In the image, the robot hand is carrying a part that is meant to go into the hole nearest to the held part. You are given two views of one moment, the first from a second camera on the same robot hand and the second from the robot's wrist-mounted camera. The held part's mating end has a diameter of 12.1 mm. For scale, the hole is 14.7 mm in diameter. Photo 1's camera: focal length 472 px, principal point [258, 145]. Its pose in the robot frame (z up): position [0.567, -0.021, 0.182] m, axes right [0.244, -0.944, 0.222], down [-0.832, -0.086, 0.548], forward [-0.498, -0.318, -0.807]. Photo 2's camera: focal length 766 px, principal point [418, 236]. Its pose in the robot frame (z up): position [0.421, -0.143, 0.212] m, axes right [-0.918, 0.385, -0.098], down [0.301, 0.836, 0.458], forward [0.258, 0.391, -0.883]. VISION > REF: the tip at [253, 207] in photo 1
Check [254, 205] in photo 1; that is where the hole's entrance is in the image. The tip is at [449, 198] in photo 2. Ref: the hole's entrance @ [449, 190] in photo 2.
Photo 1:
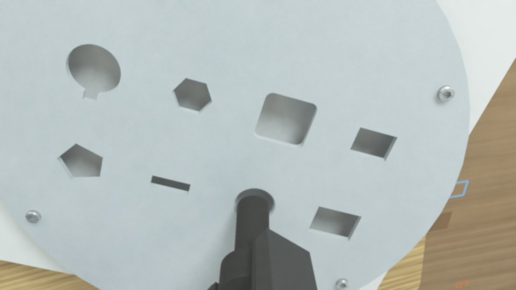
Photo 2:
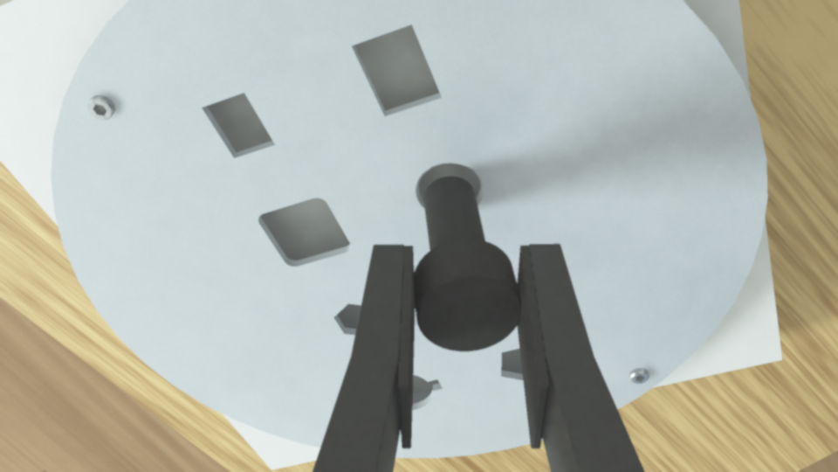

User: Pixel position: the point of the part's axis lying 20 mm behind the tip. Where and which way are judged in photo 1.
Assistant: [252, 247]
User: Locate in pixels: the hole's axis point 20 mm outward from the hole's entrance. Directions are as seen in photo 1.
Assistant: [253, 241]
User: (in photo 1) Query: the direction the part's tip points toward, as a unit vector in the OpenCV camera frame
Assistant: [0.01, -0.59, 0.81]
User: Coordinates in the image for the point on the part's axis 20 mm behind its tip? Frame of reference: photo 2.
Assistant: [458, 251]
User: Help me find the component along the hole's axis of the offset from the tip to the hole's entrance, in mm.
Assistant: 2
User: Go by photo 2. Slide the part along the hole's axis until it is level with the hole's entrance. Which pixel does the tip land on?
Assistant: [449, 193]
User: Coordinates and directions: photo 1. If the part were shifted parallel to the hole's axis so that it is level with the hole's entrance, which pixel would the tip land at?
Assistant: [253, 204]
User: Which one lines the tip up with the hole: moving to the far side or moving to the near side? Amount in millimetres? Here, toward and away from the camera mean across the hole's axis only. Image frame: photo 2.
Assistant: 1 mm to the near side
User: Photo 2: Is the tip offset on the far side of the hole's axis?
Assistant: Yes
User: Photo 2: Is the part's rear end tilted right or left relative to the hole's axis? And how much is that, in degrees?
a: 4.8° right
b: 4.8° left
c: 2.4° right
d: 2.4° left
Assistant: a
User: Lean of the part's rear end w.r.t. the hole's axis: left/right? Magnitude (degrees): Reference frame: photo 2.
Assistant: 4.8° right
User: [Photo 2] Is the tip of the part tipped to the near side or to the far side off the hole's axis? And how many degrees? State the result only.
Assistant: 2.7° to the far side
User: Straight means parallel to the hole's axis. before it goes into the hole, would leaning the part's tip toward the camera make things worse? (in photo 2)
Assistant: no
